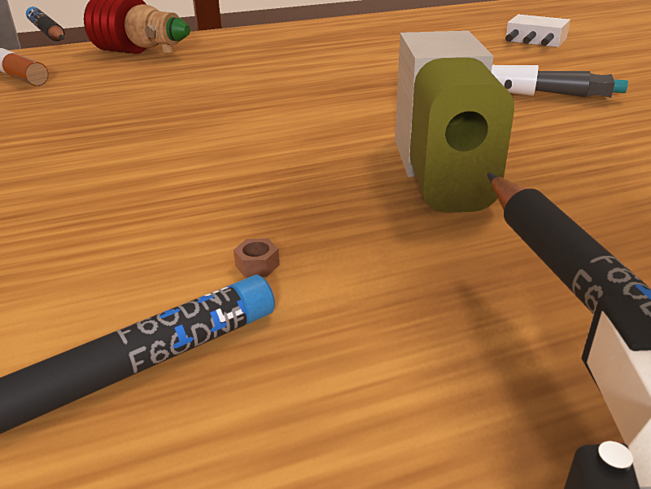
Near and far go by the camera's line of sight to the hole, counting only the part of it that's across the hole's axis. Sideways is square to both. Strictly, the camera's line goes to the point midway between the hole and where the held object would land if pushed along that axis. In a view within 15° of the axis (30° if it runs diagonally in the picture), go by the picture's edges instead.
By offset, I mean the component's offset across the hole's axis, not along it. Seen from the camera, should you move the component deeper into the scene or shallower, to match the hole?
Shallower
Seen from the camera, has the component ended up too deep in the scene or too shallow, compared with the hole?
Too deep
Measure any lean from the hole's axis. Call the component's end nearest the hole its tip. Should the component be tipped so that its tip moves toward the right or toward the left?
Its tip should move toward the right.
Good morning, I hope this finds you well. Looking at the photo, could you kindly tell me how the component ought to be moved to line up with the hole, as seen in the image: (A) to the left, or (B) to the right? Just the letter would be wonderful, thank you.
B
